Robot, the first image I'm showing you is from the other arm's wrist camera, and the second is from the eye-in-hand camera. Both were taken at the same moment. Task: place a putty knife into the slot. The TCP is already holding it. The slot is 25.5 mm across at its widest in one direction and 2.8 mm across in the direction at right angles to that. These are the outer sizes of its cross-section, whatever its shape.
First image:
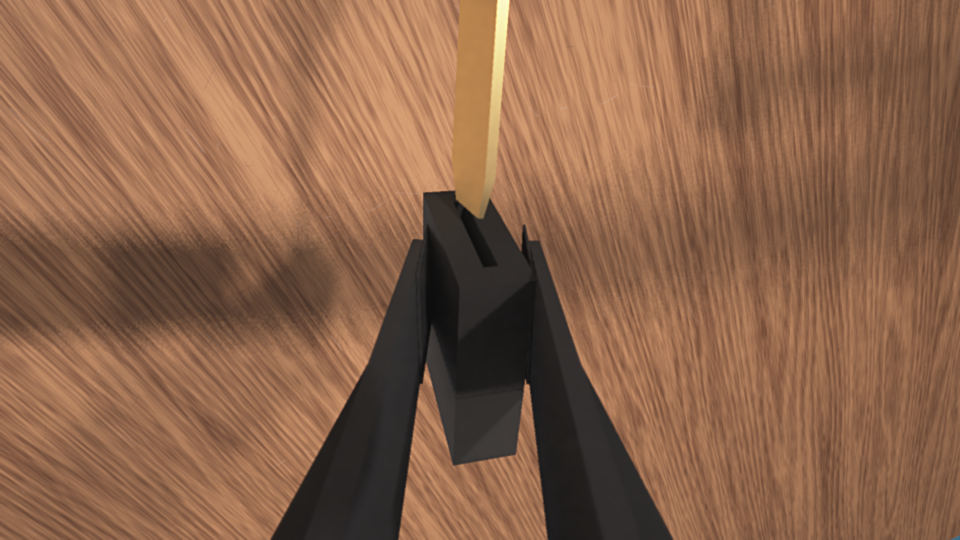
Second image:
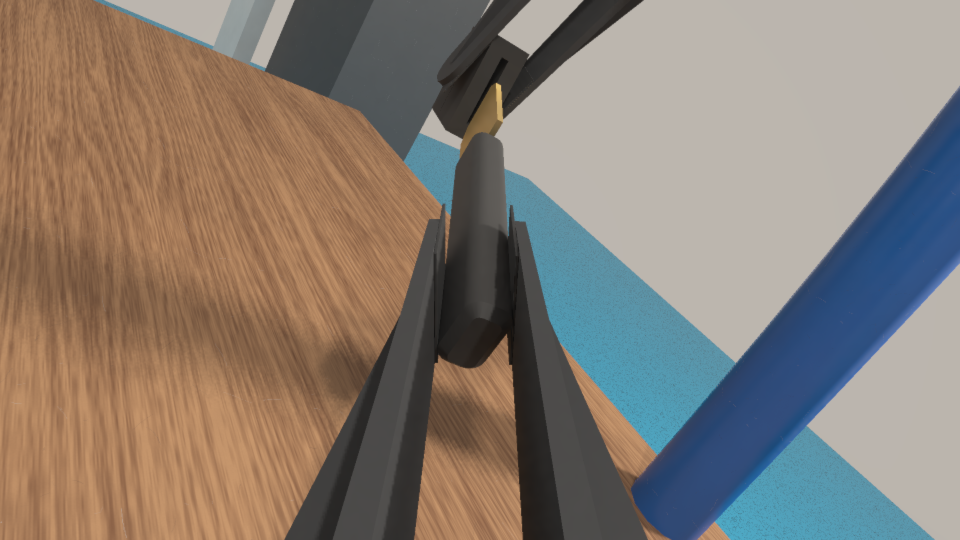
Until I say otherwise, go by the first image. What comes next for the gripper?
Swing the putty knife's tail end 15° to the near side, pivoting on its tip. Shift the putty knife 1.2 mm right and 5.2 mm to the near side. Then guide it straight in.
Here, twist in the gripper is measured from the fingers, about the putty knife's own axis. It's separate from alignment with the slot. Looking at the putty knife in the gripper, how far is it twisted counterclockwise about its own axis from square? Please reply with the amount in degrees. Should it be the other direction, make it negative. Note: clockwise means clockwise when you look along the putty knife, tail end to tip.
-28
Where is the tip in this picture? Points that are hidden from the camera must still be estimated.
[468, 208]
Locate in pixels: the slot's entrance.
[473, 231]
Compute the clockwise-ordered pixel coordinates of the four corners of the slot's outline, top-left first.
[453, 202], [465, 201], [498, 266], [483, 267]
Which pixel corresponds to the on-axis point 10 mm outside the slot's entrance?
[476, 183]
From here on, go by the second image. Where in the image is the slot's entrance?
[487, 92]
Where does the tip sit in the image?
[480, 107]
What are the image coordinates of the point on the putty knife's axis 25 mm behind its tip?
[479, 135]
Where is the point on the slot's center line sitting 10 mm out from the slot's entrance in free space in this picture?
[492, 97]
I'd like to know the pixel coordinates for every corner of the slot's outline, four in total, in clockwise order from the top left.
[501, 57], [508, 61], [472, 127], [466, 123]
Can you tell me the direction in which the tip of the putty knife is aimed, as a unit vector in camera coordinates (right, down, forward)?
[0.01, -0.58, 0.82]
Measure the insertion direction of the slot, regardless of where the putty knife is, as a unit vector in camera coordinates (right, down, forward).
[-0.18, -0.42, 0.89]
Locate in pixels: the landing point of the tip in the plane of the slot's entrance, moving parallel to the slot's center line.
[479, 106]
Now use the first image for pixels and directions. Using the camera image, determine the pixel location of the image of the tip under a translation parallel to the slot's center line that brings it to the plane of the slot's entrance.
[468, 218]
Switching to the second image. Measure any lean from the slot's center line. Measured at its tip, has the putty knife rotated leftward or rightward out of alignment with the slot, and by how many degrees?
Rightward, 11°
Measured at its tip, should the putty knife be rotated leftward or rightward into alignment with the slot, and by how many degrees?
Leftward, 11°
